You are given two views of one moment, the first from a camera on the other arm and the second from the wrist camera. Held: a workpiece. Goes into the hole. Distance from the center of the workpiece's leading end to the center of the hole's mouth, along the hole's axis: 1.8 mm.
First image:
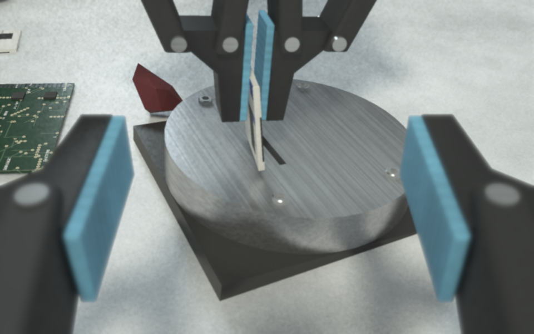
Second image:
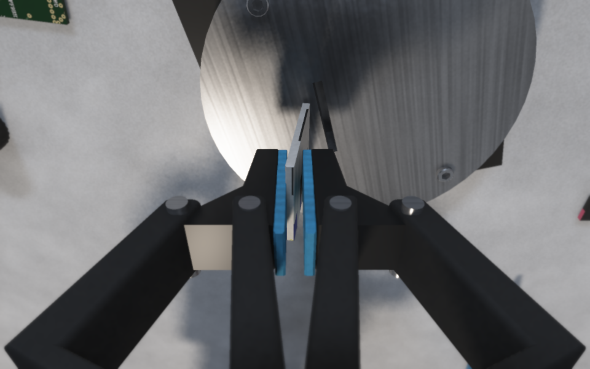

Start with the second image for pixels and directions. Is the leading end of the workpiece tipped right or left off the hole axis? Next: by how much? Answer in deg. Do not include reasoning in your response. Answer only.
Right, 9°
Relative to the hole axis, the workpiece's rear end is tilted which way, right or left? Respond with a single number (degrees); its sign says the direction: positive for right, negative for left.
-9
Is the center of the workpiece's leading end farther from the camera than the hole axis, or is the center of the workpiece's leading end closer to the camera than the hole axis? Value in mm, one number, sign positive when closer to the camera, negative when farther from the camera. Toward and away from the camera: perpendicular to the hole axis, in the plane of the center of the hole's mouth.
-5.0
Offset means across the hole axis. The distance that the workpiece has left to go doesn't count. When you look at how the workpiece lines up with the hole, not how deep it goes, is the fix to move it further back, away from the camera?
No
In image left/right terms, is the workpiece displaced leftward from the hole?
Yes
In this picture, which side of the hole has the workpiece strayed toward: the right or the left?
It has strayed toward the left.
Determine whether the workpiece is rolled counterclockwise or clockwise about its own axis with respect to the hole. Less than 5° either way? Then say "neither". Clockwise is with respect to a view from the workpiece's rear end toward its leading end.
Clockwise
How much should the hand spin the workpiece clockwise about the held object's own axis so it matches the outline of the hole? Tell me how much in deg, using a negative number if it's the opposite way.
-14
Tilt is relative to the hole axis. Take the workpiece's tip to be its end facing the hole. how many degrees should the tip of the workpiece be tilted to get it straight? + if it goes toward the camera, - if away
+2°
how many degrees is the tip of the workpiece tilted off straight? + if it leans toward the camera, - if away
-2°
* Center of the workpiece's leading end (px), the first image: (255, 151)
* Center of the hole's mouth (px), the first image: (267, 145)
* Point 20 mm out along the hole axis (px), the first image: (273, 97)
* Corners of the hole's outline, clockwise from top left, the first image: (250, 129), (256, 128), (286, 163), (279, 165)
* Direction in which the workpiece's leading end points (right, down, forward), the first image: [0.05, 0.80, 0.59]
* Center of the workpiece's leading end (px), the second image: (305, 138)
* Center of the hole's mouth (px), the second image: (325, 119)
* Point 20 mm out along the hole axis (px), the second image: (331, 156)
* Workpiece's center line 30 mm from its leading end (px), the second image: (291, 201)
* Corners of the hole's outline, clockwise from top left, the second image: (312, 82), (321, 80), (337, 151), (329, 152)
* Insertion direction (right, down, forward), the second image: [-0.01, -0.62, 0.79]
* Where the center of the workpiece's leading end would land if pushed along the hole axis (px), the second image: (305, 135)
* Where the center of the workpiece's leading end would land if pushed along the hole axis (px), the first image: (254, 155)
